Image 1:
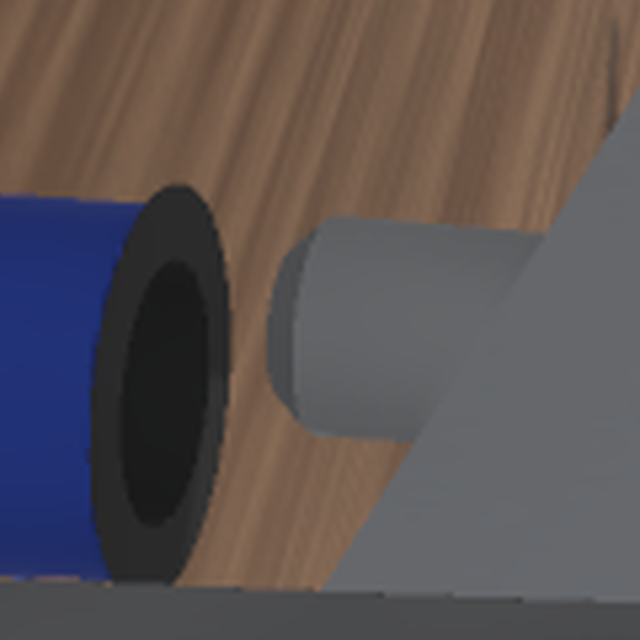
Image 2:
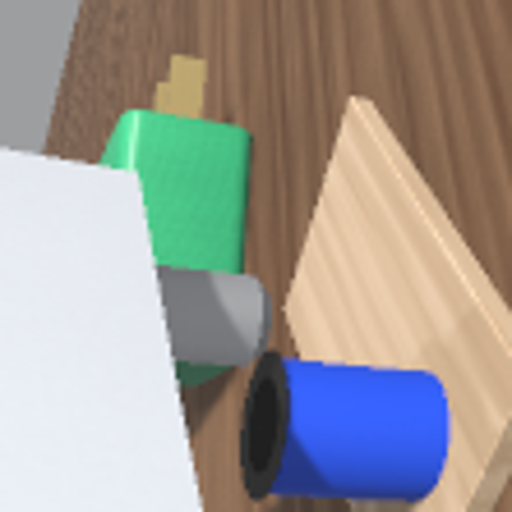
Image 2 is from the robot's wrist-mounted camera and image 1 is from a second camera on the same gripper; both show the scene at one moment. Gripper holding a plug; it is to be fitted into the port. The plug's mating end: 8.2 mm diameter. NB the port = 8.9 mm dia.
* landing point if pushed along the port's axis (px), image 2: (277, 324)
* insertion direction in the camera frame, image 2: [0.96, 0.19, 0.21]
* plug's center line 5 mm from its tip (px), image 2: (206, 317)
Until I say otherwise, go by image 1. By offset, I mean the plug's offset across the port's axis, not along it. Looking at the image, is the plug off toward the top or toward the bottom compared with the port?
It's off toward the top of the image.
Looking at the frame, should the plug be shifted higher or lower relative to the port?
Lower
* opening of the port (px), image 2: (263, 425)
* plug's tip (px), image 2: (262, 322)
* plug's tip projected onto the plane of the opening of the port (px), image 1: (248, 320)
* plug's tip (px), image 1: (290, 322)
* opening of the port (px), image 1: (165, 393)
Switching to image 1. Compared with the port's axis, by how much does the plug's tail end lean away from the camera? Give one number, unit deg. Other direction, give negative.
-1
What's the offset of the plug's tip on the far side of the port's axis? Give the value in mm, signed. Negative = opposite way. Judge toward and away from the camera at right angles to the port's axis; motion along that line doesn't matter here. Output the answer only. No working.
8.8
